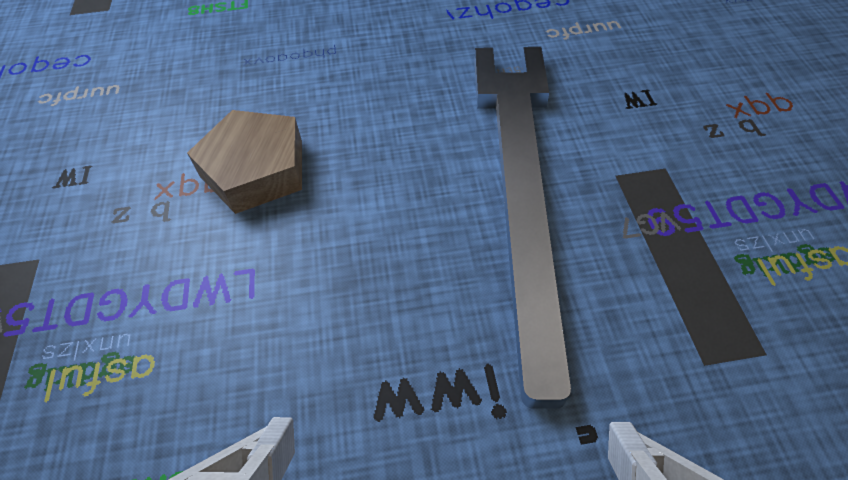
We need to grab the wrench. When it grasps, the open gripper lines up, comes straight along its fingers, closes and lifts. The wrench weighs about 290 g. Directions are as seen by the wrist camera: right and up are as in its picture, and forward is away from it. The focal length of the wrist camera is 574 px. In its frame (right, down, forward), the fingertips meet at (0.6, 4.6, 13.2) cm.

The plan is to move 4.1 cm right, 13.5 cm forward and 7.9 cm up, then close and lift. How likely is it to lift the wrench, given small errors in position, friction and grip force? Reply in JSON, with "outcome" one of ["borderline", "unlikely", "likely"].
{"outcome": "likely"}

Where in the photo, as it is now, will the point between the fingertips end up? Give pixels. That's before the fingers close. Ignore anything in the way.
(525, 168)

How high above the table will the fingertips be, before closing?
1.0 cm
